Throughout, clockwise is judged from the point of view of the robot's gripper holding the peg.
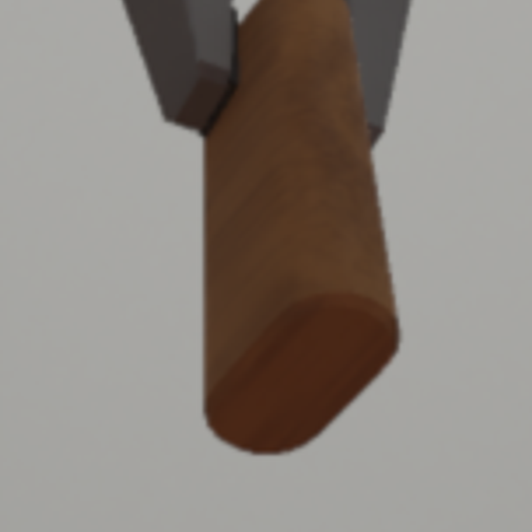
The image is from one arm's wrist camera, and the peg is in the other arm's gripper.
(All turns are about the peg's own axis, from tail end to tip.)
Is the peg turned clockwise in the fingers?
no
